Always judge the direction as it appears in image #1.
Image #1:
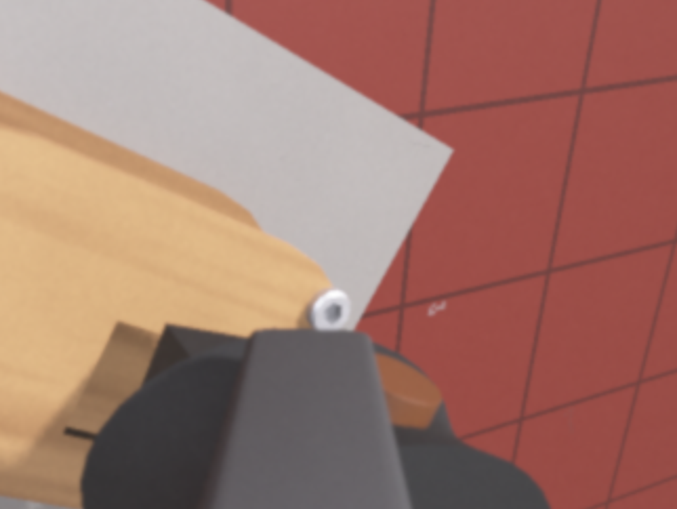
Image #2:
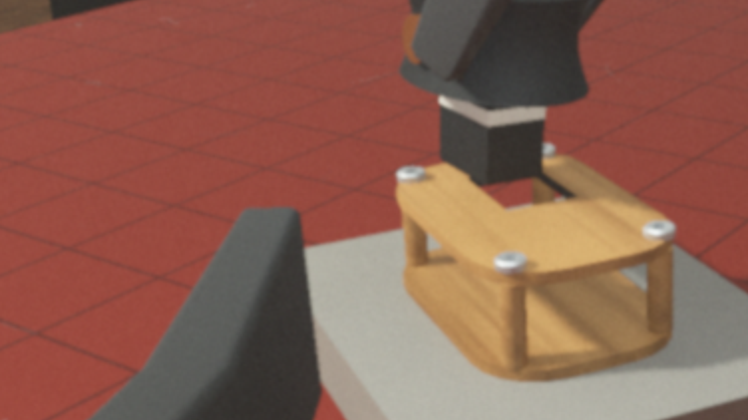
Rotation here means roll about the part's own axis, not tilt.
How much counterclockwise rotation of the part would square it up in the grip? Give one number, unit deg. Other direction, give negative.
26
